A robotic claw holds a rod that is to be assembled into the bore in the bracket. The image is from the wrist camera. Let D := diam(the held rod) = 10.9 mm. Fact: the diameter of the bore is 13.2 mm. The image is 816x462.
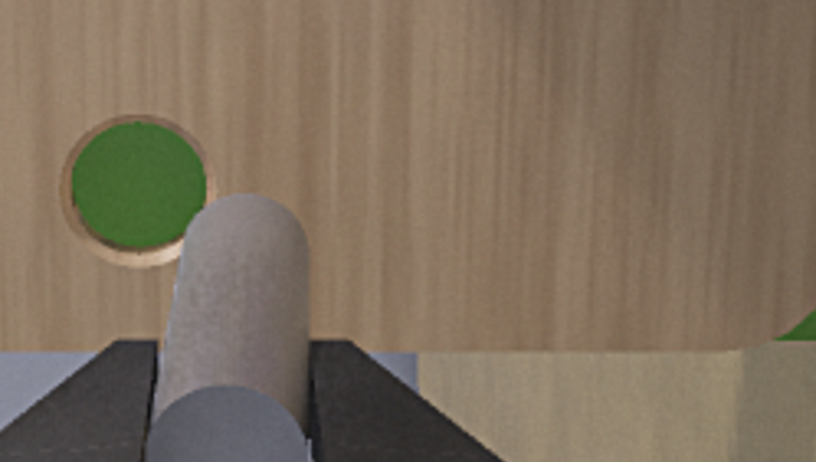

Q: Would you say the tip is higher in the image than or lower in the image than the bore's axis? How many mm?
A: higher, 1.0 mm

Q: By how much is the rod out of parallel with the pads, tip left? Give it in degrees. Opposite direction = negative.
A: -2
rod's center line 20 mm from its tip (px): (238, 332)
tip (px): (245, 255)
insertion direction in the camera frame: [0.00, -0.27, 0.96]

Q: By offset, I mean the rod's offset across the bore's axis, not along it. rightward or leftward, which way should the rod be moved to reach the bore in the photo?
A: leftward

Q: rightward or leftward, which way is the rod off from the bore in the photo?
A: rightward
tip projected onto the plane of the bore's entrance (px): (243, 181)
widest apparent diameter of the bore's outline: 138 px
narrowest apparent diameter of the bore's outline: 132 px
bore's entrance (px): (138, 191)

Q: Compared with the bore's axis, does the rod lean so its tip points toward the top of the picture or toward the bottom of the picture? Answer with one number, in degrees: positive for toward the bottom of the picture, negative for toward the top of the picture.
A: -1

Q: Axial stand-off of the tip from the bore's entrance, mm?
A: Hard to tell when looking along the axis: about 14 to 37 mm. A side view would help.
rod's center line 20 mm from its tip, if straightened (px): (246, 327)
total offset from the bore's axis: 10.1 mm
